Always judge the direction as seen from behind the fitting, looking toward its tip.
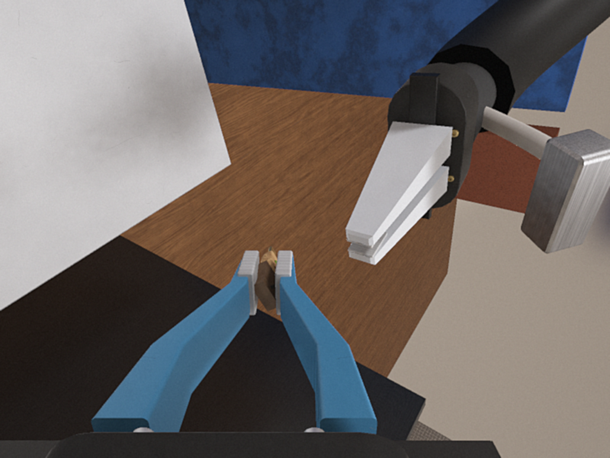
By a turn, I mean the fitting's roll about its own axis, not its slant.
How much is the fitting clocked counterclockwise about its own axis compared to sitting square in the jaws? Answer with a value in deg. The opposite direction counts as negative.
+26.6
